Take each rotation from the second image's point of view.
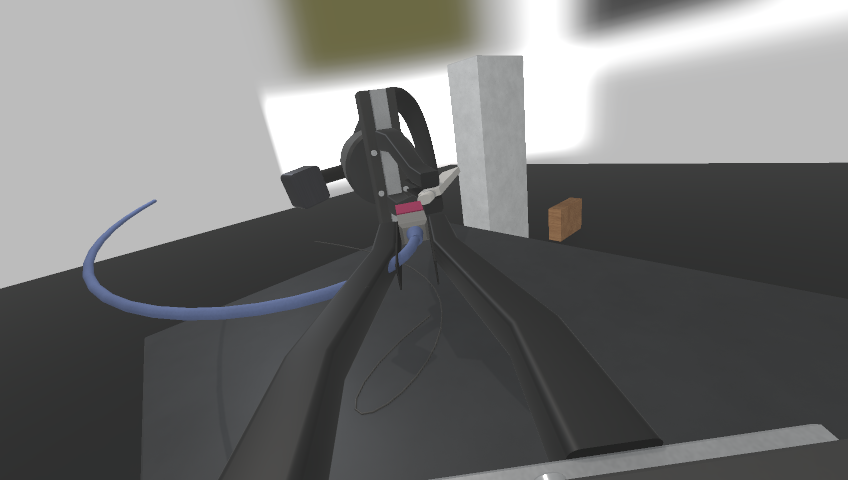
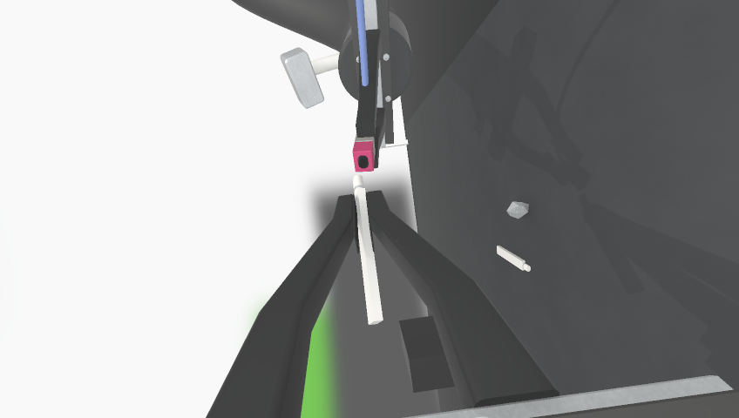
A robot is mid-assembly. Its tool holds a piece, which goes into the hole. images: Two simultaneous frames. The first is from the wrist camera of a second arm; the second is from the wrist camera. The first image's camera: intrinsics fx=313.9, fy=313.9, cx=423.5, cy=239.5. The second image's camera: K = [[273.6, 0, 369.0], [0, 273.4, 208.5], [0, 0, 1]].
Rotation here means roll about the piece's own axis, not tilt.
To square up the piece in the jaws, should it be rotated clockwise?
No

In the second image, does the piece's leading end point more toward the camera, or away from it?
Away
